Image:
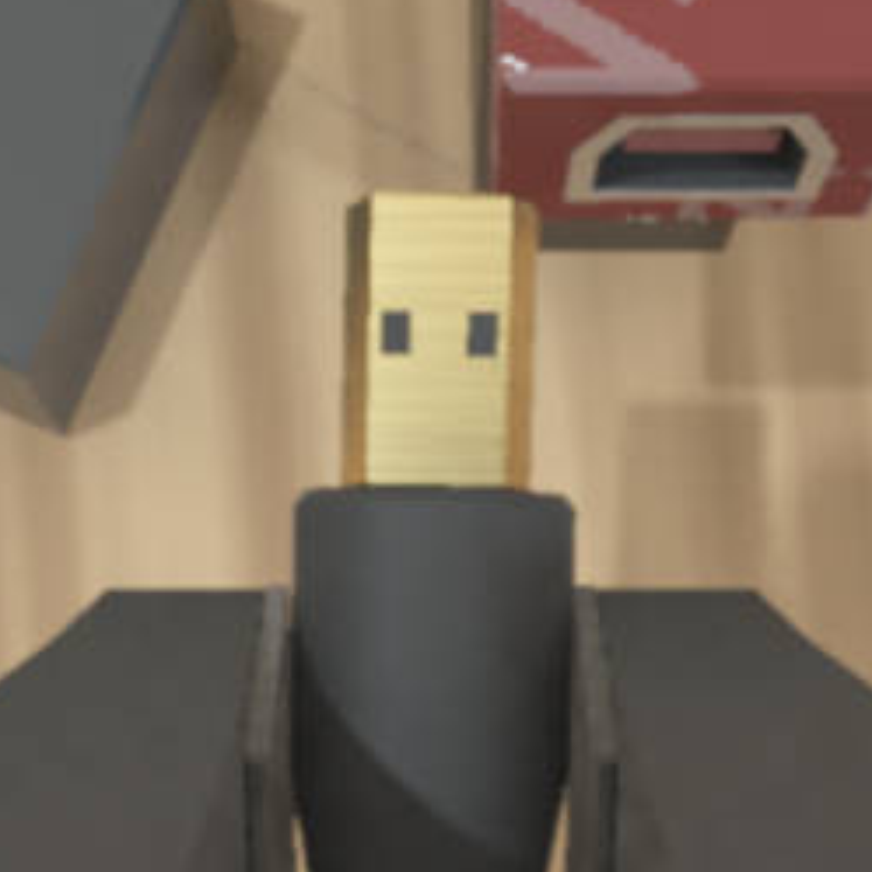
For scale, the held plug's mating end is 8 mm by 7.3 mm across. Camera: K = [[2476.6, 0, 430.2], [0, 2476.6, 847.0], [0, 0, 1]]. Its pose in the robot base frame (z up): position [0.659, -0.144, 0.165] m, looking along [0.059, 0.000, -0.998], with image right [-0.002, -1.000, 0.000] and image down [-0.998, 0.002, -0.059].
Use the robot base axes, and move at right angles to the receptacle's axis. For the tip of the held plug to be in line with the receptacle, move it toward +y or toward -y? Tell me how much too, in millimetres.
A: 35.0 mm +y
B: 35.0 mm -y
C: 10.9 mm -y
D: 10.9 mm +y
C
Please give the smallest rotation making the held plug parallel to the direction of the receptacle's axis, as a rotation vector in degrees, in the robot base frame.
[0, 8, 1]
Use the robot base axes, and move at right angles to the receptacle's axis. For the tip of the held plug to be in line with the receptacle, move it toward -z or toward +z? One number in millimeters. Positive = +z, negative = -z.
0.5
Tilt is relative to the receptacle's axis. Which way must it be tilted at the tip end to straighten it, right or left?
left
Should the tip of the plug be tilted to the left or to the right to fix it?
The tip should be tilted to the left.
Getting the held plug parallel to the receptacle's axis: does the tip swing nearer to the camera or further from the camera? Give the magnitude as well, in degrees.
8 degrees further
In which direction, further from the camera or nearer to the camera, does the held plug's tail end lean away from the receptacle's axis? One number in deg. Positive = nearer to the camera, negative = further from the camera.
-8
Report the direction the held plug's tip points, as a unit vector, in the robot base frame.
[0.99, -0.02, 0.14]
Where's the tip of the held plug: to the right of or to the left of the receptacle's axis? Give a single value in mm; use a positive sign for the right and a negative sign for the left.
-10.9
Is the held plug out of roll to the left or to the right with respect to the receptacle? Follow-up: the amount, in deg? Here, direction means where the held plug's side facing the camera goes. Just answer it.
0 degrees
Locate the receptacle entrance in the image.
(702, 159)
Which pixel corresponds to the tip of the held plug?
(442, 206)
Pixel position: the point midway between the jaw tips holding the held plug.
(430, 734)
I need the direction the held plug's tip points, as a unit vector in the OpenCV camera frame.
[0.02, -1.00, -0.08]
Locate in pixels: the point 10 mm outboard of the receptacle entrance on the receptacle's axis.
(704, 396)
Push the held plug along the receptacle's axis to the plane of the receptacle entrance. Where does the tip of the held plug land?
(441, 164)
